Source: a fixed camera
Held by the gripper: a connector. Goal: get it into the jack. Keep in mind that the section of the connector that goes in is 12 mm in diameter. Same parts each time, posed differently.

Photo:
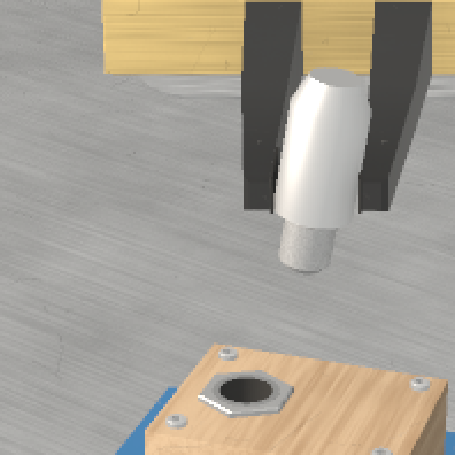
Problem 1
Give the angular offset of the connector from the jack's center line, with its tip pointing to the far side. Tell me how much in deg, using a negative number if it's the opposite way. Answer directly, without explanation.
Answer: 3

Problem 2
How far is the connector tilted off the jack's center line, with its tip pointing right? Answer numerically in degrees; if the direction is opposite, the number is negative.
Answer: -7

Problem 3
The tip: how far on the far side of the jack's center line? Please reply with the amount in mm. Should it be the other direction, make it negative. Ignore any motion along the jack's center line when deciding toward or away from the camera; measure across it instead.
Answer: 6.3

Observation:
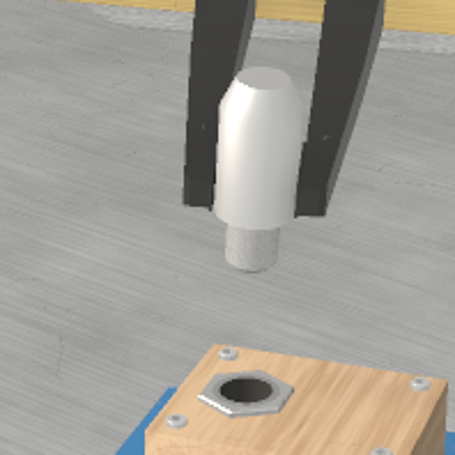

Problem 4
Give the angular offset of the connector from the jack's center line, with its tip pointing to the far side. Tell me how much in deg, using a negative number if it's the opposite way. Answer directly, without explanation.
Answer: 7

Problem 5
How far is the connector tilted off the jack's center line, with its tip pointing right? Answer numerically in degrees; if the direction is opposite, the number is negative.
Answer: -2

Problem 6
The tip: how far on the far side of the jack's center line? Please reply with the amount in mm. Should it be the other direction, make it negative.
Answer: 3.7

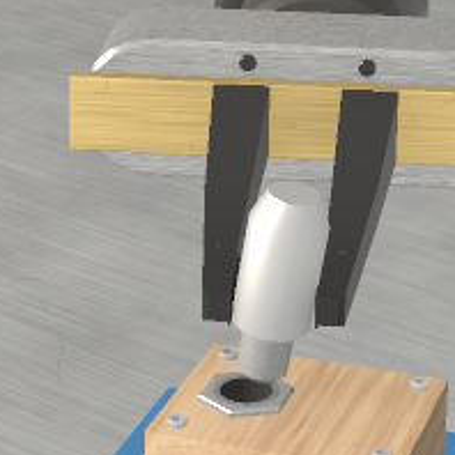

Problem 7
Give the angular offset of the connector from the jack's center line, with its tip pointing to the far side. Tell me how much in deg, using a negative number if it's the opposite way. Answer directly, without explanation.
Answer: 4

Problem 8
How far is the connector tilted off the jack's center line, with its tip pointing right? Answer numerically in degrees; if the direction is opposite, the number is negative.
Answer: -8

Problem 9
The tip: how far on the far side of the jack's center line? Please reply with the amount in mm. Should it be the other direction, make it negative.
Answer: 3.6

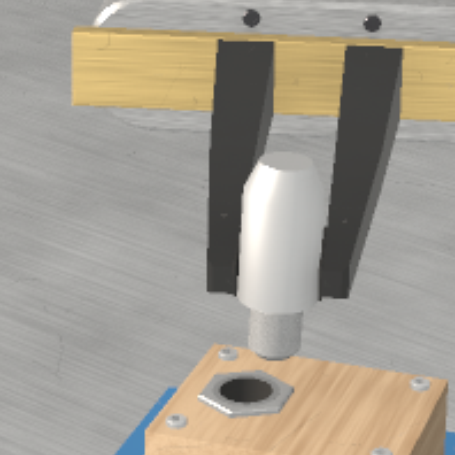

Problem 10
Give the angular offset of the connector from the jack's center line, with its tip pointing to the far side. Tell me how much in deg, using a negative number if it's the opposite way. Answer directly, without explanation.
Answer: 0

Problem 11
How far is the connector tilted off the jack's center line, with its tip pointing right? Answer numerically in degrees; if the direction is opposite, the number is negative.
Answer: -2
